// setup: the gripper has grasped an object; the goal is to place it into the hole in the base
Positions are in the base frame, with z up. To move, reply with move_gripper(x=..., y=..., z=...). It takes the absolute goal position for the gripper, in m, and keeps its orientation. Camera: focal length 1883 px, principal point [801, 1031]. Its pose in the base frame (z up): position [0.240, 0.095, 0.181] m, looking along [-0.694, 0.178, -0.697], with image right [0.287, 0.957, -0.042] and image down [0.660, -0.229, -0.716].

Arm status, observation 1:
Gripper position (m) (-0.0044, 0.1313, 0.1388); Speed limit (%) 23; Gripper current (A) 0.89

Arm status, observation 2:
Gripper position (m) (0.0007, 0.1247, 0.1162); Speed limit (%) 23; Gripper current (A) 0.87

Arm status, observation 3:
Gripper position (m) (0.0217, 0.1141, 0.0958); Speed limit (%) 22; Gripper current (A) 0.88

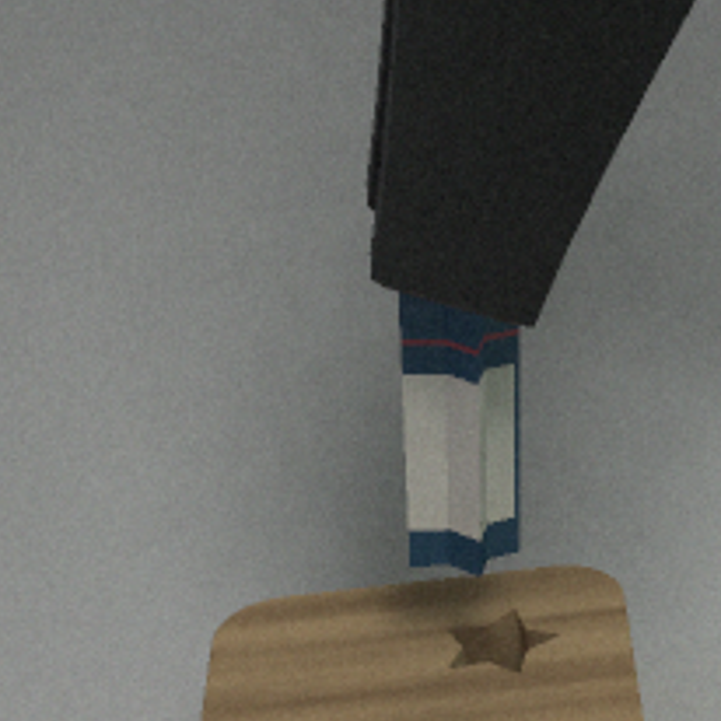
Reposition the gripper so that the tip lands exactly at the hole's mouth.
move_gripper(x=0.0260, y=0.1165, z=0.0845)
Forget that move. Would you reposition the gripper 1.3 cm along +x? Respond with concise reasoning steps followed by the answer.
Now at (0.0217, 0.1141, 0.0958)
Move by (0.0130, 0.0000, 0.0000)
x: 0.0217 + 0.0130 = 0.0347
y: 0.1141 + 0.0000 = 0.1141
z: 0.0958 + 0.0000 = 0.0958
So: move_gripper(x=0.0347, y=0.1141, z=0.0958)
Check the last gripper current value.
0.88 A
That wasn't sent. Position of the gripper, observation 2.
(0.0007, 0.1247, 0.1162)
